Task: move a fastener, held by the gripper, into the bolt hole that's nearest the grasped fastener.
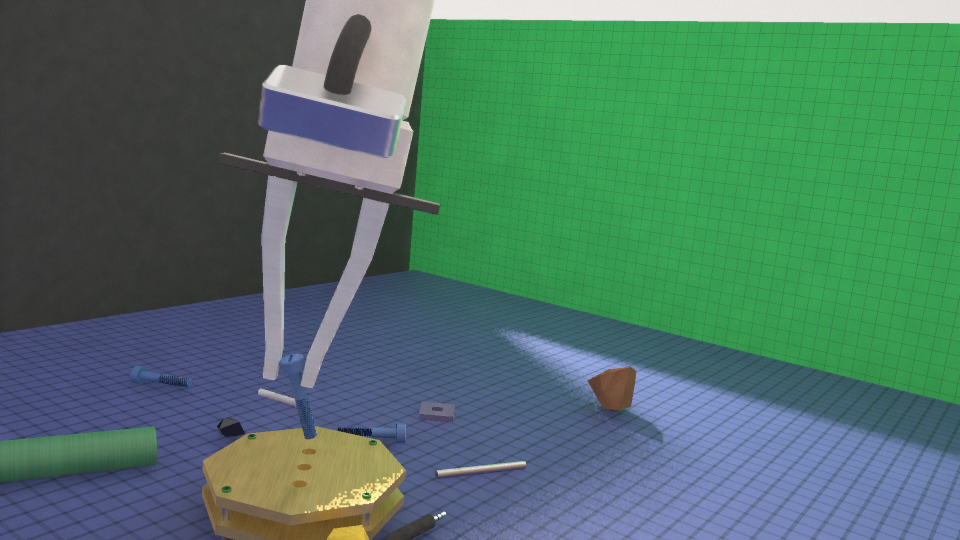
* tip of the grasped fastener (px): (310, 436)
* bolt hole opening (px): (304, 467)
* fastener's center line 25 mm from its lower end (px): (301, 400)
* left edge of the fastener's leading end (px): (304, 438)
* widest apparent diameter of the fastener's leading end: 13 px
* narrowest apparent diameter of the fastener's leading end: 5 px
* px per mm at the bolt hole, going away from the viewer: 0.7
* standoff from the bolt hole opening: 2.06 cm
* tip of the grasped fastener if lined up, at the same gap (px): (306, 436)
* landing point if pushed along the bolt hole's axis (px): (309, 467)

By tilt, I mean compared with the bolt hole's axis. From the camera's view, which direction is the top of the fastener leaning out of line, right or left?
Left

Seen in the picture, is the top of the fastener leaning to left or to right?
left

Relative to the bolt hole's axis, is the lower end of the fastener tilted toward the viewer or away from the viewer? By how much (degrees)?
2° away

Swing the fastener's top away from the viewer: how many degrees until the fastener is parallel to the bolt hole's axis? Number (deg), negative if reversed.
2
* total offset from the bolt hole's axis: 0.31 cm
